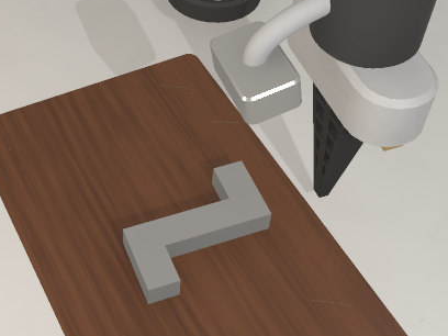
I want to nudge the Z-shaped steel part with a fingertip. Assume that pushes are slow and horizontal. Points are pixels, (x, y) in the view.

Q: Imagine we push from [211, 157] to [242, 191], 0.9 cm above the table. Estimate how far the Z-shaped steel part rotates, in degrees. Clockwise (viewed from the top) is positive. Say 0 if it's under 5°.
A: 18
